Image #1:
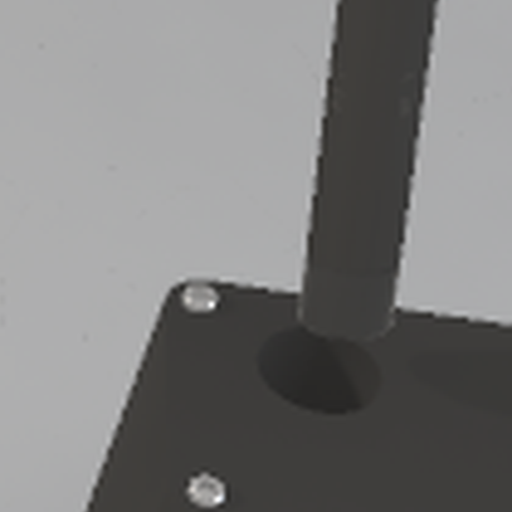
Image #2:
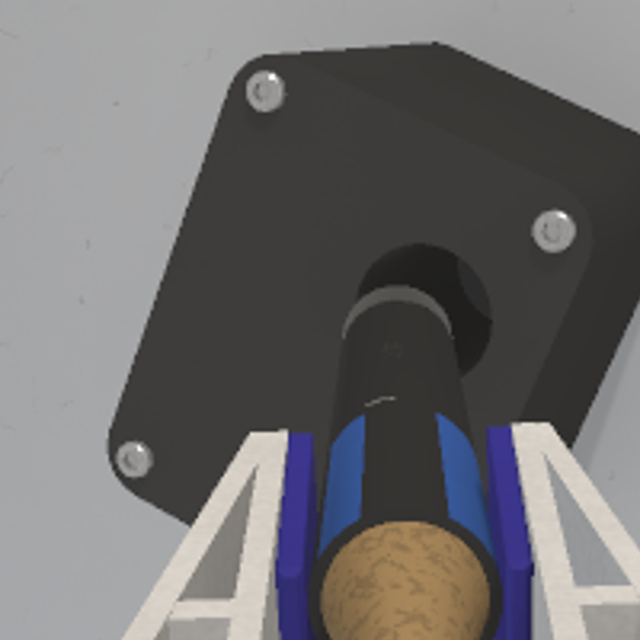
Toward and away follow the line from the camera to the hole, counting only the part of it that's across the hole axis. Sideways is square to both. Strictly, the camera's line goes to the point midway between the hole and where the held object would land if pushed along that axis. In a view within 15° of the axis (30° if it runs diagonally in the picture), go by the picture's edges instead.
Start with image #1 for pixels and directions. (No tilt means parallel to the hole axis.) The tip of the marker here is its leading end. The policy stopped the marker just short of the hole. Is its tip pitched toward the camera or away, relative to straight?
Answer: Its tip is pitched toward the camera.
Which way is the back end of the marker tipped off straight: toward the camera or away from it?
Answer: The back end is tipped away from the camera.
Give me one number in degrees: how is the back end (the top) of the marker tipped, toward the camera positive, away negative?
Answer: -17°
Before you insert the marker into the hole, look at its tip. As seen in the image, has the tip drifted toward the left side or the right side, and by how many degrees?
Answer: The right side, 14 degrees
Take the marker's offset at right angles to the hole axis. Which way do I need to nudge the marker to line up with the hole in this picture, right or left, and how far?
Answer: Left, 0.8 mm
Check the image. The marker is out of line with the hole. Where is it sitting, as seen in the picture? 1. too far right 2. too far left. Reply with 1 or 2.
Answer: 1
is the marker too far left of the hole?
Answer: no
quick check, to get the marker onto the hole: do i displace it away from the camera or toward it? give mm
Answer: toward the camera, 0.7 mm
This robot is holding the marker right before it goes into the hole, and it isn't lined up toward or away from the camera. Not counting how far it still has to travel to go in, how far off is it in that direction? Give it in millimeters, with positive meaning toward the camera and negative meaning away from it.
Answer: -0.7 mm
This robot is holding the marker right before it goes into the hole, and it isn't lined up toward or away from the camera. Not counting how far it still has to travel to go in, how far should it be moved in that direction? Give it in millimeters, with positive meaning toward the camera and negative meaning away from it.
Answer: +0.7 mm
